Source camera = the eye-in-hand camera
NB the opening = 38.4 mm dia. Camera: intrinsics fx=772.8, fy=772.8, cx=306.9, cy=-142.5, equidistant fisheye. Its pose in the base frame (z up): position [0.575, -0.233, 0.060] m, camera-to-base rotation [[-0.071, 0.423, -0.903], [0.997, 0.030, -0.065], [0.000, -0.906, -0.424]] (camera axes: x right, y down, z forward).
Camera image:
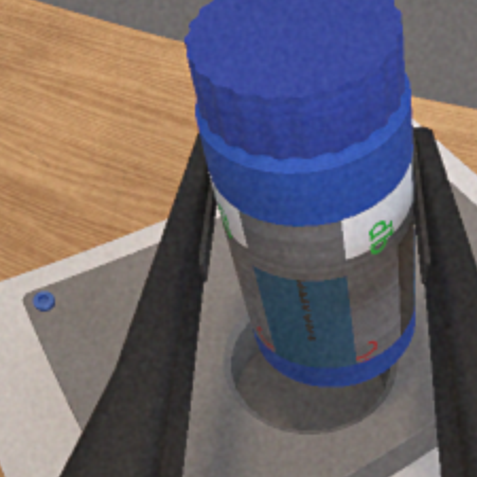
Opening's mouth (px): (310, 359)
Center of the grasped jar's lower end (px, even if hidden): (335, 324)
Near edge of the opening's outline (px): (307, 428)
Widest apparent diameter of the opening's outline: 160 px
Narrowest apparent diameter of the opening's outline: 131 px
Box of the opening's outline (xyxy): [230, 296, 390, 427]
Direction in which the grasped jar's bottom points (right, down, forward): [0.10, 0.92, 0.39]
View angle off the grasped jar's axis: 32.8 deg
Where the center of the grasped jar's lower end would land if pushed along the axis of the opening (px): (333, 362)
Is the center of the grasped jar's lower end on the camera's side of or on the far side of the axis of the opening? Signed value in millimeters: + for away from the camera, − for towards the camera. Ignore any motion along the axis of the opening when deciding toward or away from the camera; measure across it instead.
-1
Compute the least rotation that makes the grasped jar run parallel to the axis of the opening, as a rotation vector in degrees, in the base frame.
[-6, 2, 0]
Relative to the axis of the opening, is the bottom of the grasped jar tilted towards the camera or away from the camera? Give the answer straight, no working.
Towards
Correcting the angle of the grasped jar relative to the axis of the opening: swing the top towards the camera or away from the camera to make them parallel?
Towards
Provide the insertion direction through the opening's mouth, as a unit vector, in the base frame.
[0.00, 0.00, -1.00]
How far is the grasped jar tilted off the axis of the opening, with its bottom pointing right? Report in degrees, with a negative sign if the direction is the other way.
5.8
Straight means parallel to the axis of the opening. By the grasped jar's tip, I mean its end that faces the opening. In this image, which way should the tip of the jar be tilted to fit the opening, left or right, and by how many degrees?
Left, 5.8 degrees
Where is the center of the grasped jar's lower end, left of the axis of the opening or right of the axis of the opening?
Right
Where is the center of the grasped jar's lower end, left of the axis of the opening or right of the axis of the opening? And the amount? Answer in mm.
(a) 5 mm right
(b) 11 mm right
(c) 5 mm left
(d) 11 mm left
a
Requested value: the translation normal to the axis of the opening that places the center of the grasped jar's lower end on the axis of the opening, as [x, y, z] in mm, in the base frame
[-0.6, -5.4, 0.0]
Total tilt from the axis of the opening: 6.2 deg
